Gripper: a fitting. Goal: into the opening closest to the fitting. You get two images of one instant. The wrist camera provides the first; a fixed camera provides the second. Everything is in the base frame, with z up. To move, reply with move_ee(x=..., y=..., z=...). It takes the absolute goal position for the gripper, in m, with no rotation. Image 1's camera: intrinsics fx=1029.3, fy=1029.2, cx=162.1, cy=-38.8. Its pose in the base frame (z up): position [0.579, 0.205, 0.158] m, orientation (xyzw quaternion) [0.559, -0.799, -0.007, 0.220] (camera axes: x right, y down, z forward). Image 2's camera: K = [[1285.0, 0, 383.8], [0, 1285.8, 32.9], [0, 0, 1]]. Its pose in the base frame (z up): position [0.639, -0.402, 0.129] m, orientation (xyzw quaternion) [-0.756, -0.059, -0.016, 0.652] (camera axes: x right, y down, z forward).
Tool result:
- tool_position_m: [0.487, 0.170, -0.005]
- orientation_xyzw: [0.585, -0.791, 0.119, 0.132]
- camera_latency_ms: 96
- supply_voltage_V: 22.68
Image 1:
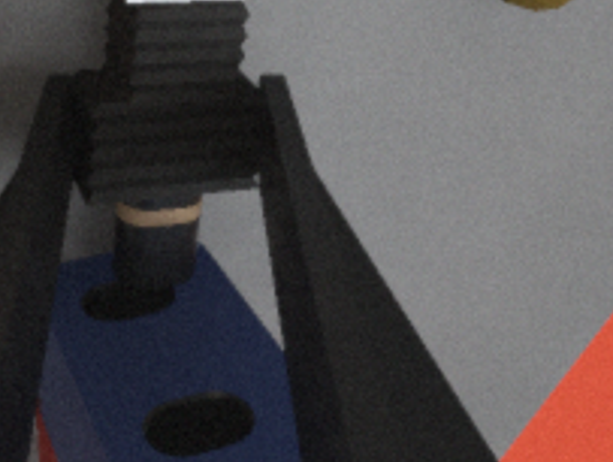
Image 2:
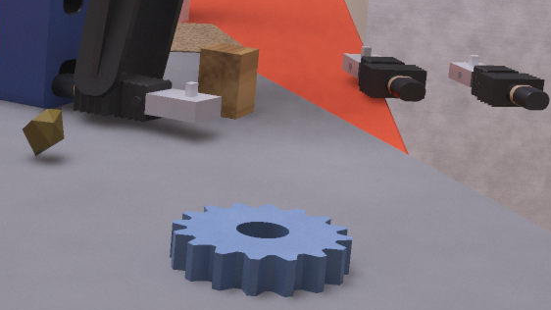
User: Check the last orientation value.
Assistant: [0.585, -0.791, 0.119, 0.132]
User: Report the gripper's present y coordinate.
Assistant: 0.170 m
